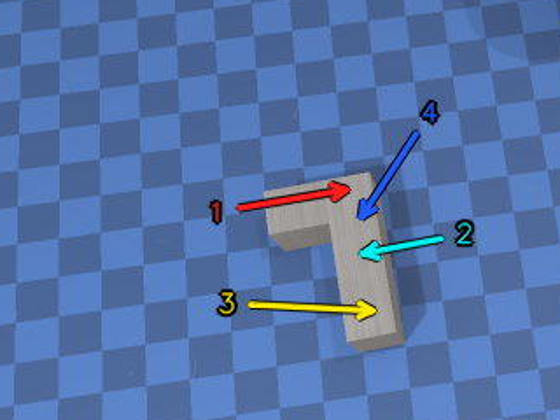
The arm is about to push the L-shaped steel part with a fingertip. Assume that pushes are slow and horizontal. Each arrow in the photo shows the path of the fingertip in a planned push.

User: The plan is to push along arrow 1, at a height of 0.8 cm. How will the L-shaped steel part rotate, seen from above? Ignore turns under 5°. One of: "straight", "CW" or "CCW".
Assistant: CW
